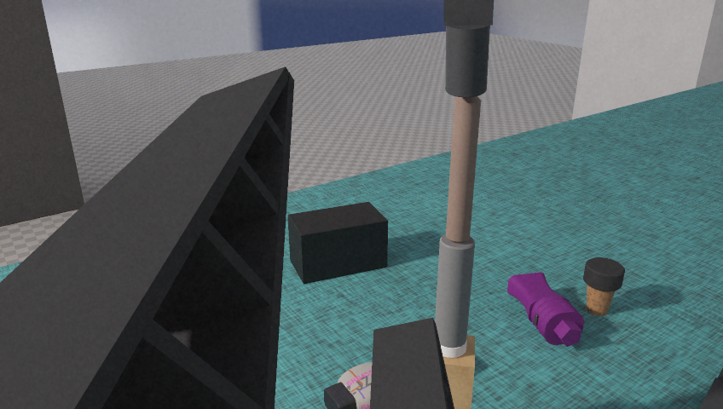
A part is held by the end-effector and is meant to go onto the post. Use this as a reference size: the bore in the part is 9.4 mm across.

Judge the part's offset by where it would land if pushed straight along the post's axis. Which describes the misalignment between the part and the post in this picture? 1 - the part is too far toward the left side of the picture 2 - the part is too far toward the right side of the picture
1
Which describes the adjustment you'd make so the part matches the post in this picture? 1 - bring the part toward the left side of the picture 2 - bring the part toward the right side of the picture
2
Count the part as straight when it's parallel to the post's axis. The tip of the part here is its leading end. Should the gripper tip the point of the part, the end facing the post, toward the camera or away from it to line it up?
Toward the camera
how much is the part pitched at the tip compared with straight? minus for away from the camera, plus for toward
-9°
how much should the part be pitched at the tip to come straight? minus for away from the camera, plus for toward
+9°
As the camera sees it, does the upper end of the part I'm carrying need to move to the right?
Yes
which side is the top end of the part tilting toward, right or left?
left
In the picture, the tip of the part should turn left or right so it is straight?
left
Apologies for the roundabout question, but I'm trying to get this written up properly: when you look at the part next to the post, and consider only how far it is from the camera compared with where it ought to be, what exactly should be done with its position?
Move it farther from the camera
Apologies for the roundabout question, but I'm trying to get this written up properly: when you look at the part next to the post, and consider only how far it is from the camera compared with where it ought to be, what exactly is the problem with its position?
It's too close to the camera
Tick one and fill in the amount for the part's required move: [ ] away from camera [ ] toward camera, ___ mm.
Away from camera, 5.4 mm
